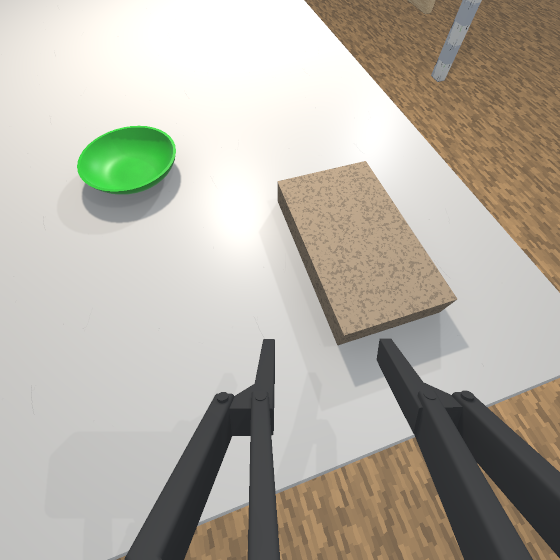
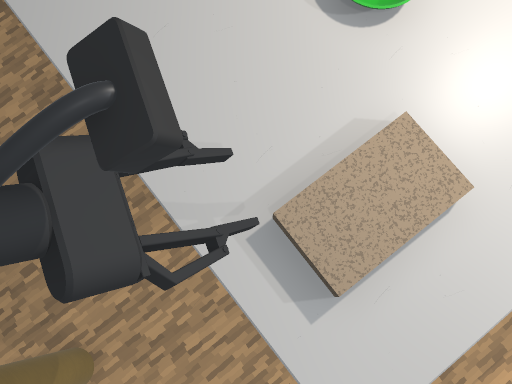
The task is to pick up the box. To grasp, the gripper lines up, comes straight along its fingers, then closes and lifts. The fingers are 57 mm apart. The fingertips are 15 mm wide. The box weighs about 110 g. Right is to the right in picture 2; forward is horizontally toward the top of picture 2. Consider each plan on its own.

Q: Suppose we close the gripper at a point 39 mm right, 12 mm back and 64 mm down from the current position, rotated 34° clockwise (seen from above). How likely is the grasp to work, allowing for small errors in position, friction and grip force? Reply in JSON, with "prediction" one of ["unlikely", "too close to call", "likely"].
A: {"prediction": "unlikely"}

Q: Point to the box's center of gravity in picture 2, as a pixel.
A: (370, 203)

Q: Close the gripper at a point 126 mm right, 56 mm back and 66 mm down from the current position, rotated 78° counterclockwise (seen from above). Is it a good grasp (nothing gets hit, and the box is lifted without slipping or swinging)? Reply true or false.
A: false

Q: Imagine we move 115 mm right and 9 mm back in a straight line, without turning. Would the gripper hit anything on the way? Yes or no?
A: No
